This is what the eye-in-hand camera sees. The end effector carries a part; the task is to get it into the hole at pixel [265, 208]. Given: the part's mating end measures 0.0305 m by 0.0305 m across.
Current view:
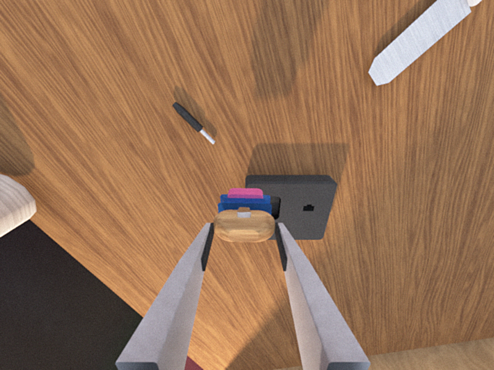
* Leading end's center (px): (245, 201)
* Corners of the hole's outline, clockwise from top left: (251, 196), (281, 196), (278, 219), (251, 219)
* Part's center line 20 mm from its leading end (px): (244, 215)
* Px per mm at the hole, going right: 0.9
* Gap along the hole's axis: 27.2 mm
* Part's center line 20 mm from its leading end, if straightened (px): (245, 215)
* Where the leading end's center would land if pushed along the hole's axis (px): (245, 187)
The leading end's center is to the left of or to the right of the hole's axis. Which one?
Left
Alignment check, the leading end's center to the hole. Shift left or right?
Right
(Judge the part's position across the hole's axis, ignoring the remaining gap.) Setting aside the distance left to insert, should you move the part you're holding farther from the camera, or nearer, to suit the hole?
Farther
